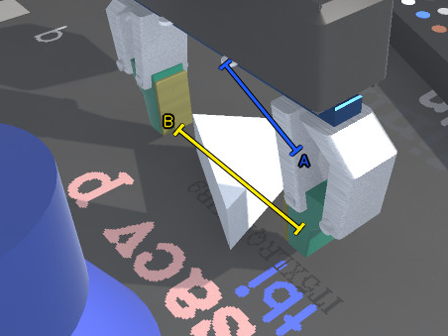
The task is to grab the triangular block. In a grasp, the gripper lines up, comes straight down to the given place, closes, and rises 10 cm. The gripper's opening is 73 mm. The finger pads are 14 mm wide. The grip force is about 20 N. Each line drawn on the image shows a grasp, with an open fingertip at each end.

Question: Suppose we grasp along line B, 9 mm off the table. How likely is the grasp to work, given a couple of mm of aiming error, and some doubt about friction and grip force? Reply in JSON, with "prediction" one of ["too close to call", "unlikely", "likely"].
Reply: {"prediction": "likely"}
